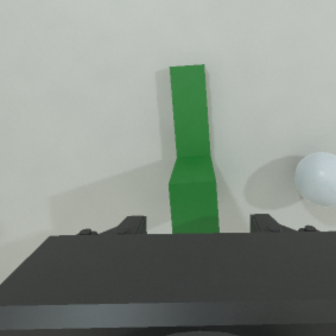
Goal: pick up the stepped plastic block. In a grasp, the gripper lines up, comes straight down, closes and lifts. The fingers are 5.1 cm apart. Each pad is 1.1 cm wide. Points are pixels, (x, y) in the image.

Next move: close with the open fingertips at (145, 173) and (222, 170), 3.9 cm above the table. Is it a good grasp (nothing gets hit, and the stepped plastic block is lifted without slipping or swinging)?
Yes.
